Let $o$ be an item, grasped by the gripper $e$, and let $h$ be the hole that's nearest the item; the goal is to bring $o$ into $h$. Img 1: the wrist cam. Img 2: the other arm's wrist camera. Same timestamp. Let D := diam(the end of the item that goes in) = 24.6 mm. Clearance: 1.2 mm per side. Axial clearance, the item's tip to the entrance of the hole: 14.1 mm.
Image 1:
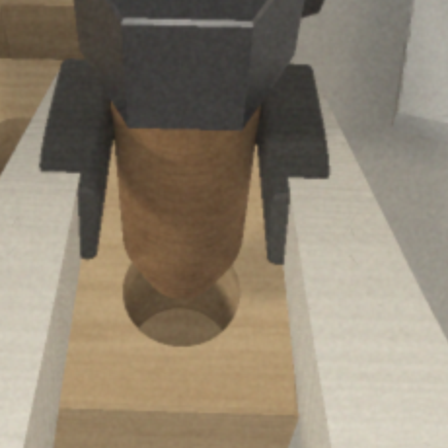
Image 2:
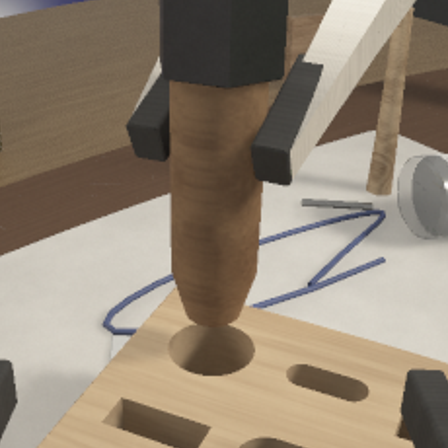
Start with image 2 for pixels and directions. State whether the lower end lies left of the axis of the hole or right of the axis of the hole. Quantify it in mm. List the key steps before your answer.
Lower end at [212, 310], hole at [211, 348]
Gap along the axis ≈ 14.1 mm
Pushed straight in, it lands at [211, 347]
Its miss has a component of 0.2 px right
Scale that way ≈ 3.22 px/mm
Offset = 0.2 / 3.22 = 0.1 mm
Final answer: 0.1 mm right

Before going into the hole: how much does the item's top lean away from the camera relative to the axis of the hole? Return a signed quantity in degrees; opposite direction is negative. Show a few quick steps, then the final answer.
Lower end at [212, 310]
50 mm back along its center line: [217, 155]
If it were straight, that would be at [217, 155]
The difference has a component of 0.0 px away from the camera
At about 1.45 px/mm, that's 0.0 / 1.45 = 0.0 mm
Its top leans asin(0.0 / 50) = 0° that way
Final answer: 0
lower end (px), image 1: [181, 263]
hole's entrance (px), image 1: [181, 290]
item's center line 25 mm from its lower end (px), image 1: [183, 207]
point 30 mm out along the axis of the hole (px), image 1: [182, 229]
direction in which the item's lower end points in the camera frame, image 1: [0.00, 0.56, 0.83]
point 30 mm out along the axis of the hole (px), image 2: [213, 265]
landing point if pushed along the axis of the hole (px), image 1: [181, 290]
